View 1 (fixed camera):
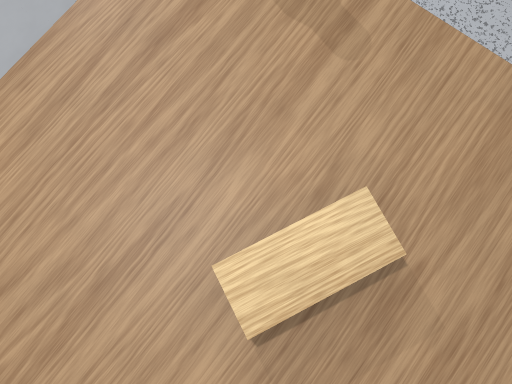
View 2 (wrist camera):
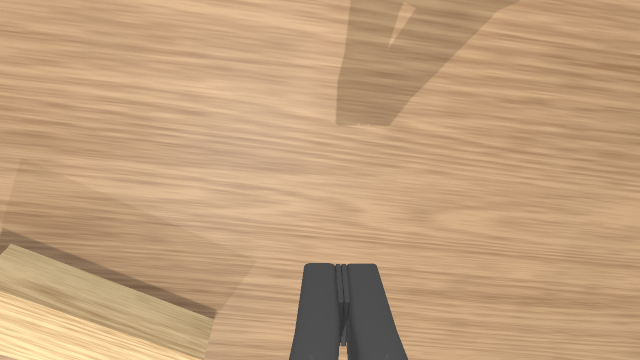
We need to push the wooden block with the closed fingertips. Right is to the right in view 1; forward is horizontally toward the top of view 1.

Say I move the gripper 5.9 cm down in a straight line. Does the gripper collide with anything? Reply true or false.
false
